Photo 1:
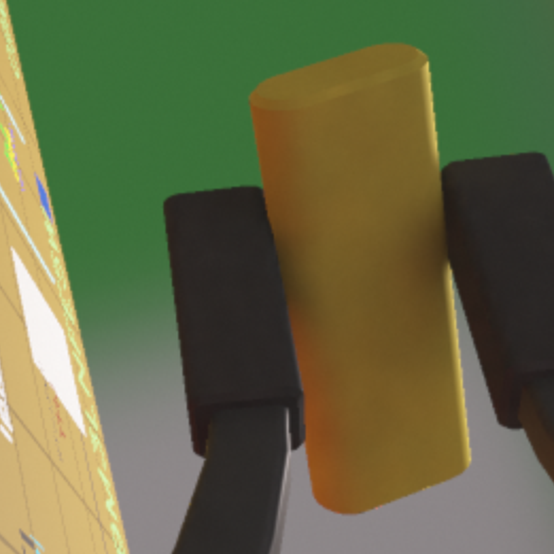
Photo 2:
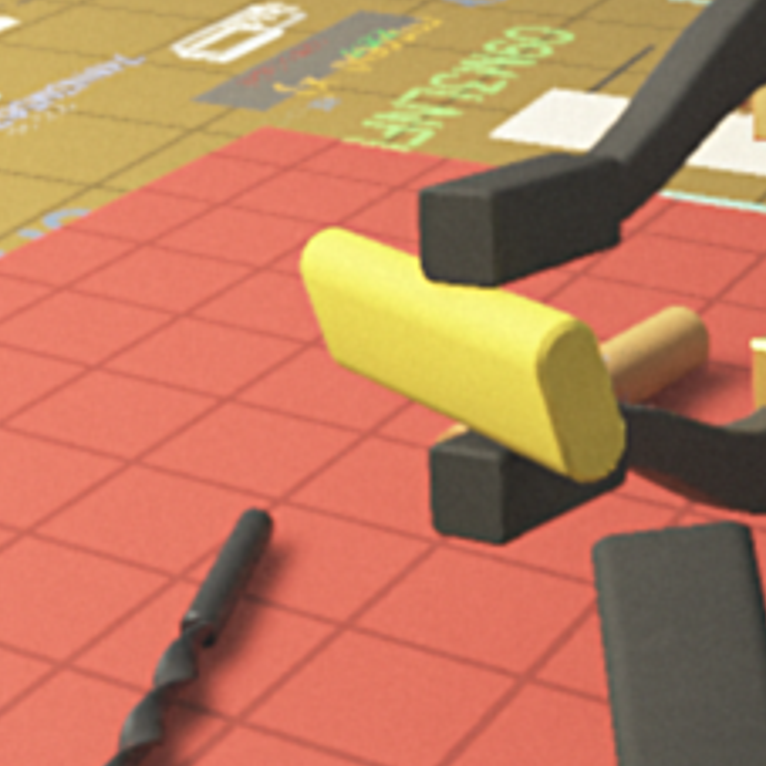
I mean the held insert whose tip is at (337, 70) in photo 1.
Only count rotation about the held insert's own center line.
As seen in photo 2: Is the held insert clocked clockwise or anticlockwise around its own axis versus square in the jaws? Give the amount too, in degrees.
Anticlockwise, 19°
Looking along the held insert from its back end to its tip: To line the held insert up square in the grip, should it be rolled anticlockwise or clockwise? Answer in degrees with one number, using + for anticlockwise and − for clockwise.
19
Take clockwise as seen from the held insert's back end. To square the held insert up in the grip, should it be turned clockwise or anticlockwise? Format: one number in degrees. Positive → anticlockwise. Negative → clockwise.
19
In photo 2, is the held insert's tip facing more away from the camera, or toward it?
Toward
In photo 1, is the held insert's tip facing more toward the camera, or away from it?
Toward
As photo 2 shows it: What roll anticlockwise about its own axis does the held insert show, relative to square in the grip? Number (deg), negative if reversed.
19
